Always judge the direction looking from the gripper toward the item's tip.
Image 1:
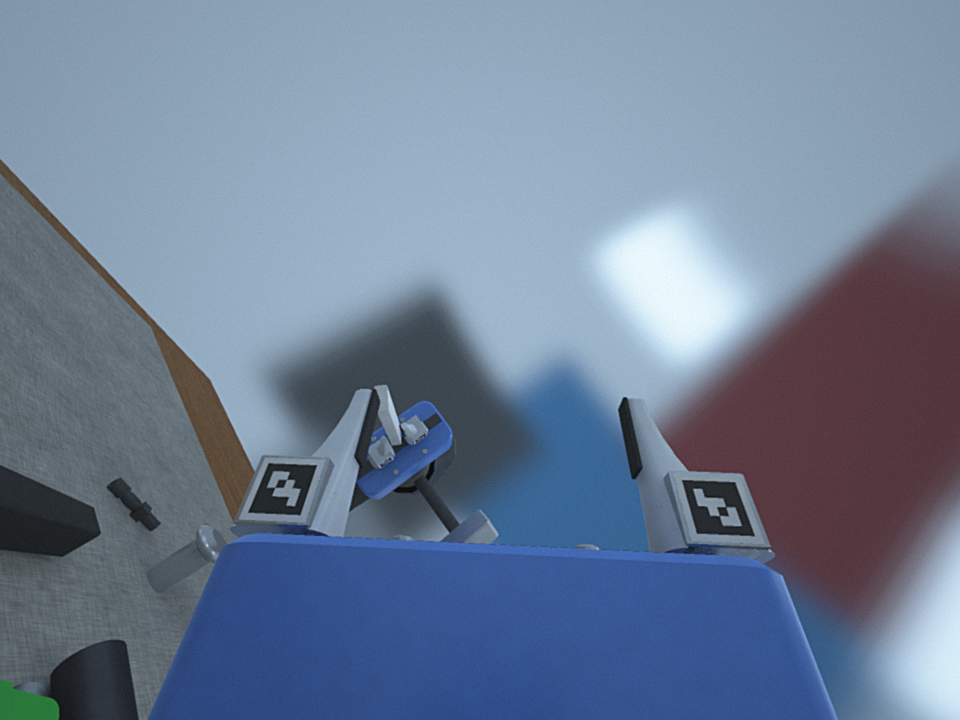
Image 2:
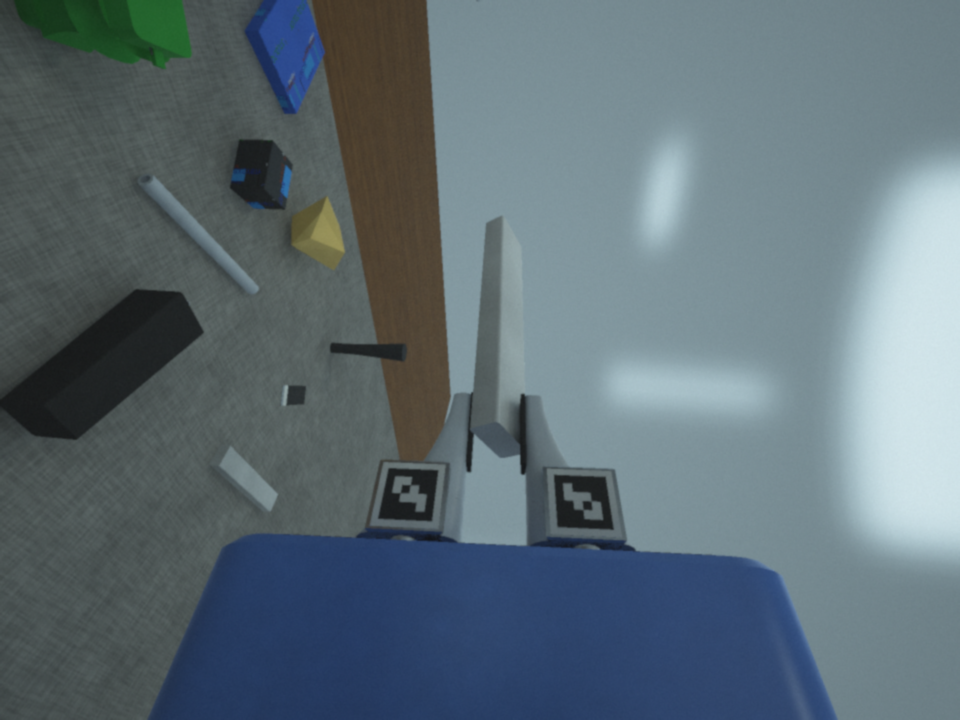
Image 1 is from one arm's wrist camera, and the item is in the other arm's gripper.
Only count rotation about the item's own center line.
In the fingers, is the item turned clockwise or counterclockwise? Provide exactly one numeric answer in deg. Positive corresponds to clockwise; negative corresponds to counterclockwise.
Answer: -29
